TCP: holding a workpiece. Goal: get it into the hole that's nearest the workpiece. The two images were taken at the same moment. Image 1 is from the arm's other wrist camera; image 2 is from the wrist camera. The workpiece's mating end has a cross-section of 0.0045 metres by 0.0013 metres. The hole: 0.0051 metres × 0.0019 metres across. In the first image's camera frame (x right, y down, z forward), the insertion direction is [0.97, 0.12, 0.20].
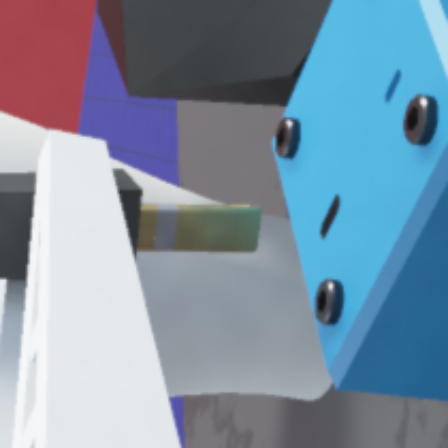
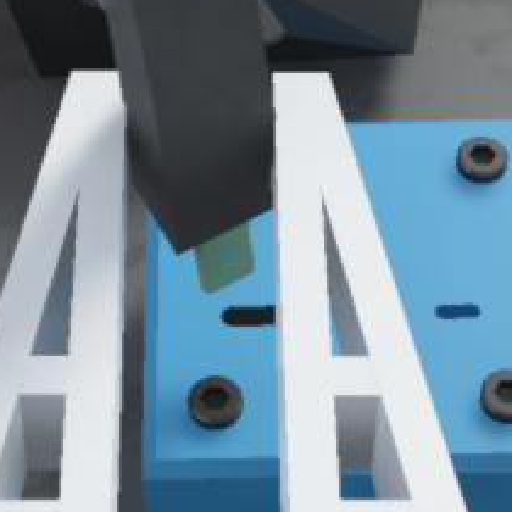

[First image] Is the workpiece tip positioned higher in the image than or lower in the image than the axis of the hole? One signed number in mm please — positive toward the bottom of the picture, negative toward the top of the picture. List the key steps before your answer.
Leading end at (257, 229), hole at (330, 217)
Gap along the axis ≈ 6.7 mm
Pushed straight in, it lands at (325, 237)
Its miss has a component of 21.0 px toward the bottom of the picture
Scale that way ≈ 10.79 px/mm
Offset = 21.0 / 10.79 = 1.9 mm
Answer: 1.9

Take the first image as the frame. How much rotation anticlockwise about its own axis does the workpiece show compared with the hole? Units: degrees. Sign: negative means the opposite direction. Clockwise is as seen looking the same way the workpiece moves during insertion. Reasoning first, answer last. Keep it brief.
Across its leading end, its midline runs from (254, 252) to (260, 206)
Matched to the hole, that would run from (251, 246) to (263, 211)
So it's rolled about 27° anticlockwise
Answer: 27

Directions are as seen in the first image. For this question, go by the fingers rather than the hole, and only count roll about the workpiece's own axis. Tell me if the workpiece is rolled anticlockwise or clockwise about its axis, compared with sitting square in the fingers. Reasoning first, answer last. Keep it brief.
Across its leading end, its midline runs from (254, 252) to (260, 206)
Square in the fingers, that would run from (251, 246) to (263, 212)
So it's rolled about 27° anticlockwise
Answer: anticlockwise

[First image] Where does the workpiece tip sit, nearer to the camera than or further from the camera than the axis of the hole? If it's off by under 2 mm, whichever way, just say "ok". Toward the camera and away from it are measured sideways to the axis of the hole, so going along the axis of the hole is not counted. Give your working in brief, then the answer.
The first image: leading end at (257, 229), hole at (330, 217)
The second image: leading end at (228, 277), hole at (253, 315)
Let g be the gap along the axis, d the offset away from the first image's camera, and s the offset downward in the first image
s ≈ 1.9 mm
In the first image it looks 6.4 mm out along the axis: 0.93 g + 0.36 d = 6.4
In the second image it looks -1.8 mm across the axis (right is positive): -0.66 d - 0.75 s = -1.8
Solving: g = 6.7 mm, d = 0.6 mm
Answer: ok

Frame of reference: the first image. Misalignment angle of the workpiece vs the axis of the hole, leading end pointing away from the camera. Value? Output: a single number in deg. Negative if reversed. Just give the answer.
2

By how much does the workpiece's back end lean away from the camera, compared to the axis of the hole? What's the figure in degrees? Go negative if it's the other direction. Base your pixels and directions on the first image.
-2
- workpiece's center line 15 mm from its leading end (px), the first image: (99, 227)
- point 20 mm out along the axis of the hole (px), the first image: (122, 190)
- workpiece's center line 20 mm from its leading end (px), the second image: (202, 128)
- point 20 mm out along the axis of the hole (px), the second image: (249, 156)
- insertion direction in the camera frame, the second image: [0.03, 0.60, 0.80]
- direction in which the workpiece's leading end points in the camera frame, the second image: [0.09, 0.52, 0.85]
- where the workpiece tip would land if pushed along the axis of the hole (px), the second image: (230, 326)

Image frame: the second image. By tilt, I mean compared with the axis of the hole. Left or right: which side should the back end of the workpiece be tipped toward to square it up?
Right

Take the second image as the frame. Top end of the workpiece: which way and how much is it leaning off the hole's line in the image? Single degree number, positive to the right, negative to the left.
-4°
